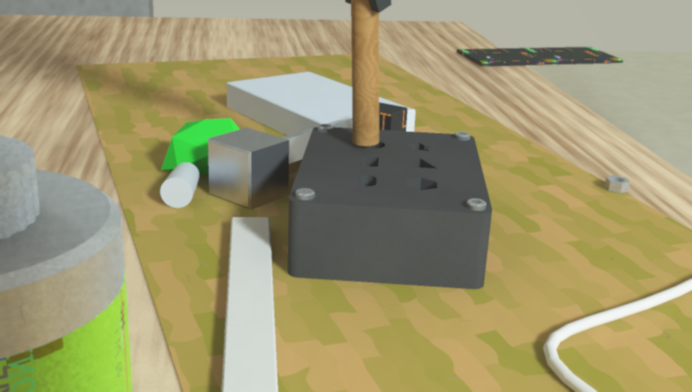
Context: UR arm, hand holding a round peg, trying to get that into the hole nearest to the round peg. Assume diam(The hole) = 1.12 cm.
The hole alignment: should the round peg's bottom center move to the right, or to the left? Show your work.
Bottom at (365, 142), hole at (371, 144)
Gap along the axis ≈ 1.8 mm
Pushed straight in, it lands at (365, 146)
Its miss has a component of 6.3 px to the left
Scale that way ≈ 2.39 px/mm
Offset = 6.3 / 2.39 = 2.6 mm
Answer: Right
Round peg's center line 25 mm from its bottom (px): (365, 82)
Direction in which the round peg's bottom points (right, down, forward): [0.01, 0.94, 0.35]
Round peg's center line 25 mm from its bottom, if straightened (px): (368, 83)
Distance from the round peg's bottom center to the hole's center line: 3.7 mm
